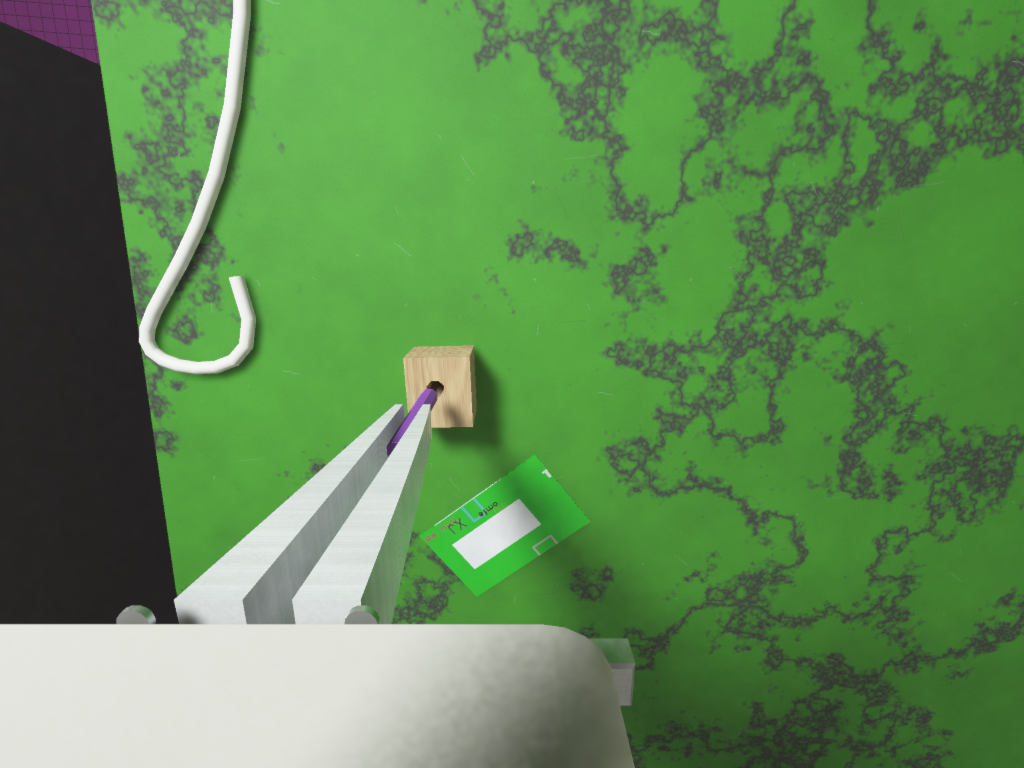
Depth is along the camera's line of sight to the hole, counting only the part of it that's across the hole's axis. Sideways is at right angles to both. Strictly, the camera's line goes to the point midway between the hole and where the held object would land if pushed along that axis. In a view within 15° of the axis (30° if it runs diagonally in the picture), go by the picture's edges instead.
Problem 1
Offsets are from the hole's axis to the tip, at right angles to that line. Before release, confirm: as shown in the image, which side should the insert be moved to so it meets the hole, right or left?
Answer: Right

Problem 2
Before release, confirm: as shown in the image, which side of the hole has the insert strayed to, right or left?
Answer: Left

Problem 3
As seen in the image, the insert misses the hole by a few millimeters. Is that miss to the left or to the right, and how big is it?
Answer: To the left, 1 mm
